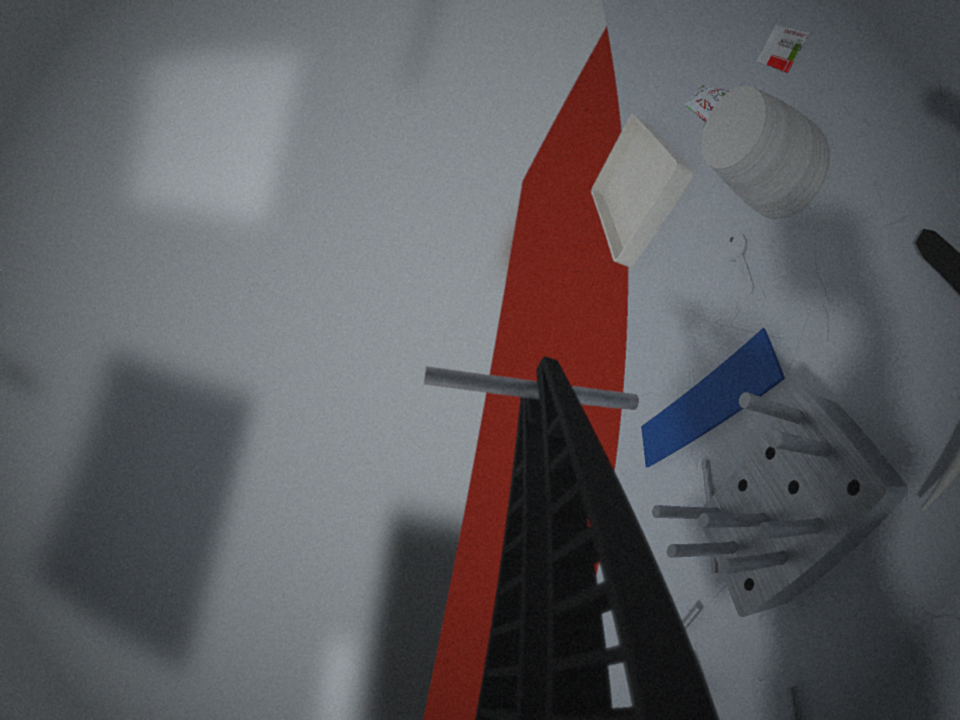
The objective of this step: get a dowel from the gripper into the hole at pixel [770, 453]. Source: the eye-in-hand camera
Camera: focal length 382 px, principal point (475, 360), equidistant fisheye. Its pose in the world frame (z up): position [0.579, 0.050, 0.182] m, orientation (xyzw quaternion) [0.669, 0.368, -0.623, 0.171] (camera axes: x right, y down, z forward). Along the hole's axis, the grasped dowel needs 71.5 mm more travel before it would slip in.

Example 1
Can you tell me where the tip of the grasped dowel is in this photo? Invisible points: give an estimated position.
(634, 402)
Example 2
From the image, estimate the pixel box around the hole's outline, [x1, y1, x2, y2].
[765, 446, 775, 459]
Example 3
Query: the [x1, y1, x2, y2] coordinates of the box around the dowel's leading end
[630, 394, 638, 410]
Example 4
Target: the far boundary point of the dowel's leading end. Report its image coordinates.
(630, 401)
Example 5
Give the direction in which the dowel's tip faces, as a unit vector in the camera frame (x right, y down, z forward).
[0.98, 0.14, 0.11]
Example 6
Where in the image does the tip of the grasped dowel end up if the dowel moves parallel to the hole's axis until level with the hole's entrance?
(759, 431)
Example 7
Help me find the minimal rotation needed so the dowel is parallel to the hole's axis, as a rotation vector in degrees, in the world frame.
[-6, -2, 0]
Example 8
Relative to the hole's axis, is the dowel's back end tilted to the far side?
yes
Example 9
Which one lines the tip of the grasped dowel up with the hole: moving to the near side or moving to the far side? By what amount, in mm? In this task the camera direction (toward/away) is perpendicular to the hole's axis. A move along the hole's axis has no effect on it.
near side, 9 mm
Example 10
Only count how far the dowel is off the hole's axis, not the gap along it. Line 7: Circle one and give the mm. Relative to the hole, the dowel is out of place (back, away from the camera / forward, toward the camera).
Back, away from the camera, 9 mm
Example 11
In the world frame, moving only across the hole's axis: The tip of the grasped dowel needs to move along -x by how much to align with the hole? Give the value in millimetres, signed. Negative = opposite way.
-12
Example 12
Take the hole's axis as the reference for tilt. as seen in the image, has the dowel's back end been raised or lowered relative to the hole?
it's been lowered.
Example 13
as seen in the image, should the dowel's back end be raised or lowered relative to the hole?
it should be raised.
